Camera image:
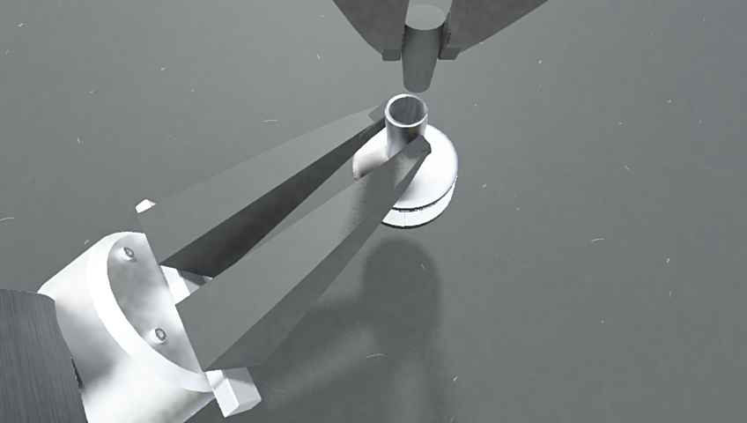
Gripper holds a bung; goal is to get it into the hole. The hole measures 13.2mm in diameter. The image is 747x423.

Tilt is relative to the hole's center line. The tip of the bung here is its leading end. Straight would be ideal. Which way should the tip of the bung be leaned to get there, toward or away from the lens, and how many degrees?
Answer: Away from the lens, 3°
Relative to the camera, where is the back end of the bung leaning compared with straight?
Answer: Away from the camera
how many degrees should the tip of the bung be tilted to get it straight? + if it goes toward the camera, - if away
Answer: -3°
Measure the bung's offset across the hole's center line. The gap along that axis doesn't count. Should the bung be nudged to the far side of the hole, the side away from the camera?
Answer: No
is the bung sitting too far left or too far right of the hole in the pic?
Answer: too far right
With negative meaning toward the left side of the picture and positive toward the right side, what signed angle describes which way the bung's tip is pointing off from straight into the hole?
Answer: -2°
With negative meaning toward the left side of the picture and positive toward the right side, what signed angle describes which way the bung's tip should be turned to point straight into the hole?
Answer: +2°
